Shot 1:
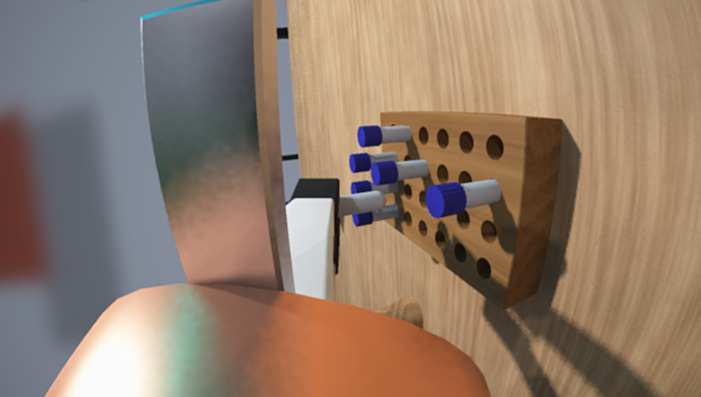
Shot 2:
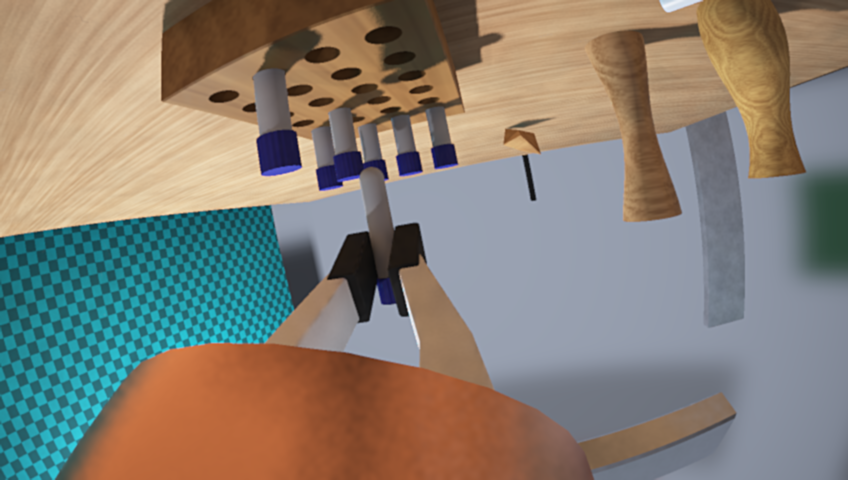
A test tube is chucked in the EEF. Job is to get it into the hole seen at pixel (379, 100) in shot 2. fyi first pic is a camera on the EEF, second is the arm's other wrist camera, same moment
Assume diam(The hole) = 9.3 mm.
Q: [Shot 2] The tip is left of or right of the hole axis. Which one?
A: left
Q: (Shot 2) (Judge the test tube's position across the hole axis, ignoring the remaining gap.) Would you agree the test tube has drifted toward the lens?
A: Yes
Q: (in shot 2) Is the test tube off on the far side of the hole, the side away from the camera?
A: No
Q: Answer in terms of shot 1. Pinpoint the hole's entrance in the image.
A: (423, 199)
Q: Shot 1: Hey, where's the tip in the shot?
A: (385, 199)
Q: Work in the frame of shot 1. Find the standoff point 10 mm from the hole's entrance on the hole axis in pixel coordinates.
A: (406, 202)
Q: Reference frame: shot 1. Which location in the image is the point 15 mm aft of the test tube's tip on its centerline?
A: (354, 204)
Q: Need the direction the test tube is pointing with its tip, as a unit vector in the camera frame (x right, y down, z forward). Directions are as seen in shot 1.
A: [0.95, -0.15, 0.28]
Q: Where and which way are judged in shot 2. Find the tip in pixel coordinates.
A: (369, 167)
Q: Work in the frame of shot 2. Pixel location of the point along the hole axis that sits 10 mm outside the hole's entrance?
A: (383, 125)
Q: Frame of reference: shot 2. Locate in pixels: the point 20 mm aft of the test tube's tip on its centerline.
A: (380, 223)
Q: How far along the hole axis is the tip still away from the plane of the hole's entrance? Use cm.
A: 2.56 cm
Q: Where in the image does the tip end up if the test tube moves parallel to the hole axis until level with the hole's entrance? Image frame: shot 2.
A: (357, 99)
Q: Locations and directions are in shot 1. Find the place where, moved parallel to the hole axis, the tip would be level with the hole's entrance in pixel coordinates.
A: (432, 191)
